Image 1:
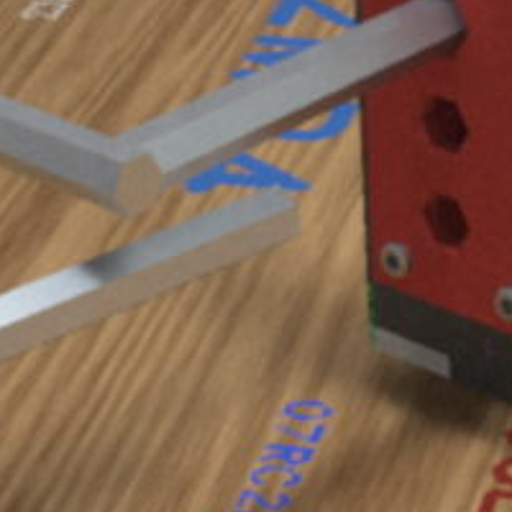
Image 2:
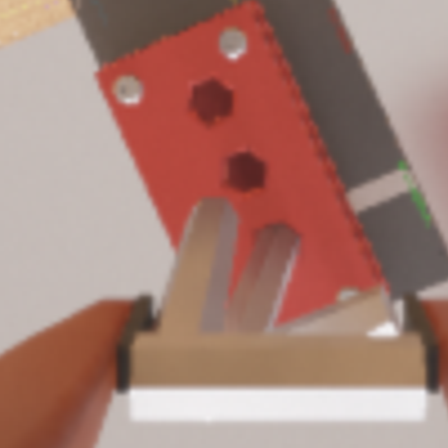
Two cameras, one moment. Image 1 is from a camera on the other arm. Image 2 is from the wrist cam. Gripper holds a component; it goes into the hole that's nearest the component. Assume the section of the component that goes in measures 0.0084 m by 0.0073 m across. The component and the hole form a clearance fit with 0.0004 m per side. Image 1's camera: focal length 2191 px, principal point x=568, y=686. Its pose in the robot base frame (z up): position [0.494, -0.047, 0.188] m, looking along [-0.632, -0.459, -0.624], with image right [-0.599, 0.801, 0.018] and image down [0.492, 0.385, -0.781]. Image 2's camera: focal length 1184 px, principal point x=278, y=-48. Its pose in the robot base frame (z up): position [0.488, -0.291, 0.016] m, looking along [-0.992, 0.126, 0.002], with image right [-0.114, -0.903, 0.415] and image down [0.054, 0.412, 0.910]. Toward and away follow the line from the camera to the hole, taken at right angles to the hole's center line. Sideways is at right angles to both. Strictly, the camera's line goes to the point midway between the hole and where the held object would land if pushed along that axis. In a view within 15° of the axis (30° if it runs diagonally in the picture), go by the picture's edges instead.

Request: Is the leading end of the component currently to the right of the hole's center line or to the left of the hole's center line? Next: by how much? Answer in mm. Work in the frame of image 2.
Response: left, 1 mm
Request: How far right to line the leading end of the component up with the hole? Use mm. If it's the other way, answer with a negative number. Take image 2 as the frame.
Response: 1
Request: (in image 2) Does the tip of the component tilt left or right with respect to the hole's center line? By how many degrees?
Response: left, 4 degrees
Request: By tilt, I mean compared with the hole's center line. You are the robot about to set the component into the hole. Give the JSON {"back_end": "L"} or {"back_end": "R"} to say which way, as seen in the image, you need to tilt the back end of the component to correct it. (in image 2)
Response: {"back_end": "L"}
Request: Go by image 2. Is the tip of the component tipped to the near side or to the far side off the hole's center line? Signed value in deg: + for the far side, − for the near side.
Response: 6
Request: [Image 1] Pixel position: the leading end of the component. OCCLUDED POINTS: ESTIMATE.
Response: x=284, y=212
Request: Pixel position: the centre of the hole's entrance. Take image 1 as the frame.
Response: x=440, y=125
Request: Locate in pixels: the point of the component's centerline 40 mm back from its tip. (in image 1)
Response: x=38, y=313
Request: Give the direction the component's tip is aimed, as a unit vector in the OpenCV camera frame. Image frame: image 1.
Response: [0.69, -0.44, 0.57]
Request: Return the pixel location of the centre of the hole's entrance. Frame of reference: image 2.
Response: x=244, y=174
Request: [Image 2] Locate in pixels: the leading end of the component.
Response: x=213, y=218
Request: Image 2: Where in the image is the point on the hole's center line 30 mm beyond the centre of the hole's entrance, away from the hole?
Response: x=218, y=217
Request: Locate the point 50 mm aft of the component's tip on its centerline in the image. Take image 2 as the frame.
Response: x=191, y=310
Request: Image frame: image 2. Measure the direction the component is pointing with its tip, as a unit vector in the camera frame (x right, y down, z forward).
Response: [0.00, 0.00, 1.00]
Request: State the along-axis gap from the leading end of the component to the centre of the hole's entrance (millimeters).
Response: 33 mm
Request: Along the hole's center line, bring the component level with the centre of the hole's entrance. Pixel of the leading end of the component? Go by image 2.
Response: x=242, y=170
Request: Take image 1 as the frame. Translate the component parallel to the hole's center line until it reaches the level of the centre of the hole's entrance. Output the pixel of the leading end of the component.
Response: x=440, y=130
